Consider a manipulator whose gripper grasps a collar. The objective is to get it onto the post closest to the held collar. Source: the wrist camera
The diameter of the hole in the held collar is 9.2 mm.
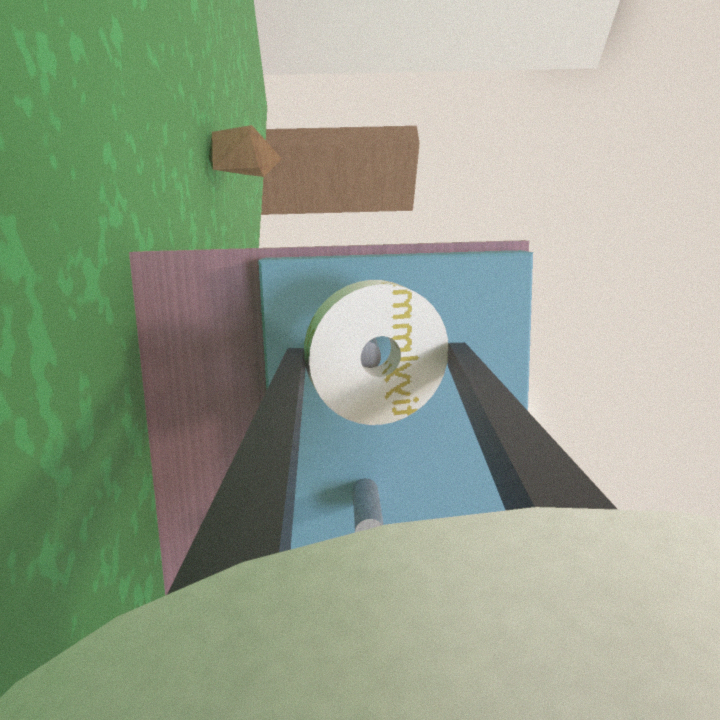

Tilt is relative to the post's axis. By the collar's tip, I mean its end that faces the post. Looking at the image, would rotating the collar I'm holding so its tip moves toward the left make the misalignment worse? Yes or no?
Yes

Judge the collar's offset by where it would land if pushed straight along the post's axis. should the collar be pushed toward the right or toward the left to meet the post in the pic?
toward the left

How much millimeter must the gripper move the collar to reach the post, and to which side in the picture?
1 mm to the left

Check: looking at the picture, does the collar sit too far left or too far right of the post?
Too far right

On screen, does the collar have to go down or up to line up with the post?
Down

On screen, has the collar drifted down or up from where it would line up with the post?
Up

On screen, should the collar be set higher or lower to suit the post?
lower
